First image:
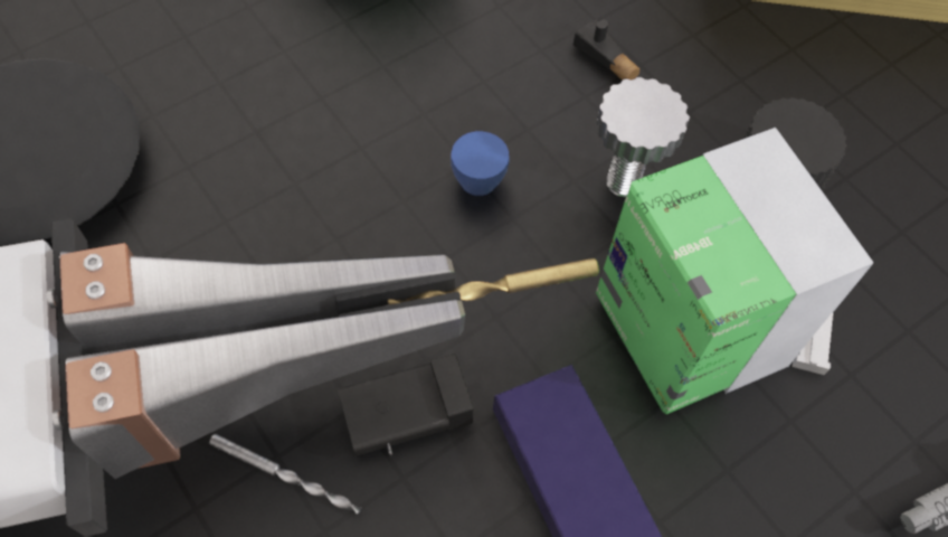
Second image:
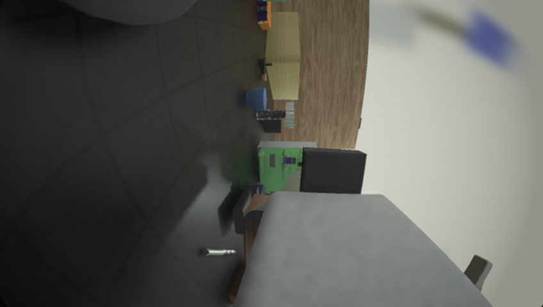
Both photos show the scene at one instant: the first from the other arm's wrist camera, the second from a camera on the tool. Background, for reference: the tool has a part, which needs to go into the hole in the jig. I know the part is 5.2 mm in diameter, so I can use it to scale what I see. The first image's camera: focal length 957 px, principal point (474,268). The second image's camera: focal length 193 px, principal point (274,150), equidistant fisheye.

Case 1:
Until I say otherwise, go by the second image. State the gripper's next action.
Tilt the part's back end 10° away from the viewer, pivoting on its leading end. Shift the part 0.0012 m to the right and 0.0005 m toward the viewer. Then guide it straight in.
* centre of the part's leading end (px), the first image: (596,266)
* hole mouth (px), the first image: (630,249)
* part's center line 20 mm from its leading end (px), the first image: (529,279)
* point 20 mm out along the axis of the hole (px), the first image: (569,273)
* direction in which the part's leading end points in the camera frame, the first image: [0.97, -0.19, 0.14]
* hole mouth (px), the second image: (299,164)
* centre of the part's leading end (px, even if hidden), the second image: (298,169)
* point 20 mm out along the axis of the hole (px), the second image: (300,172)
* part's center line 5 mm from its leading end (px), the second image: (299,170)
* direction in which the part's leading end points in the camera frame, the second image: [0.09, -0.16, 0.98]
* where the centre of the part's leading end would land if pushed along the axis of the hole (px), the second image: (298,164)
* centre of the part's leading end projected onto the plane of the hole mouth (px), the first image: (631,253)
